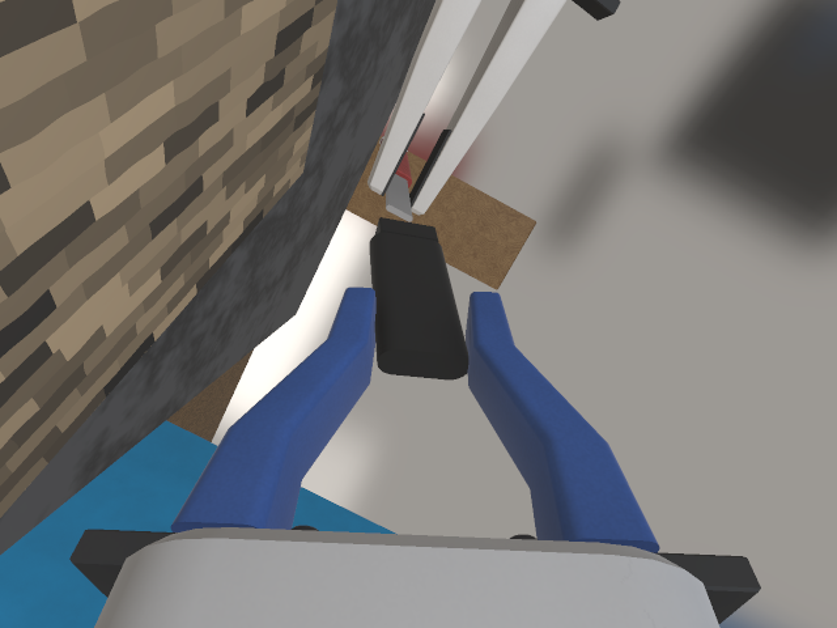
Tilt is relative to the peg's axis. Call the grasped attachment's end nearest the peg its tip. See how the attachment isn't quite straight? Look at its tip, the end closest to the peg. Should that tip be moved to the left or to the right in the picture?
Right
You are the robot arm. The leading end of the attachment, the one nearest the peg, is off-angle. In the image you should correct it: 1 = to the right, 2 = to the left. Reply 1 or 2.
1
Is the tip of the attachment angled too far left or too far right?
Too far left
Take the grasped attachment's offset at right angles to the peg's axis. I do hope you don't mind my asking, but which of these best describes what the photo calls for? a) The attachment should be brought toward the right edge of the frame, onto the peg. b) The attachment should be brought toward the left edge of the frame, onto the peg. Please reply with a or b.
b
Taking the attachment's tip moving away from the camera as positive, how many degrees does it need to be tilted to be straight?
10°
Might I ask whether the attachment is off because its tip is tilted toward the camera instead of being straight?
Yes
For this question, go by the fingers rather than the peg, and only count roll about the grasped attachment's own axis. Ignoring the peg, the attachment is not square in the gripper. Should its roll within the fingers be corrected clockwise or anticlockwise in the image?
Anticlockwise
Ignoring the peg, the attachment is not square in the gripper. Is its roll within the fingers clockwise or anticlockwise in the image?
Clockwise
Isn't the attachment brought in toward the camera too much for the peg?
Yes
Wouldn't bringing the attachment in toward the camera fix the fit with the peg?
No
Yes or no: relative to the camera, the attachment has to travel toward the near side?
No
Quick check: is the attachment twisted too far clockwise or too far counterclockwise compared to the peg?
counterclockwise
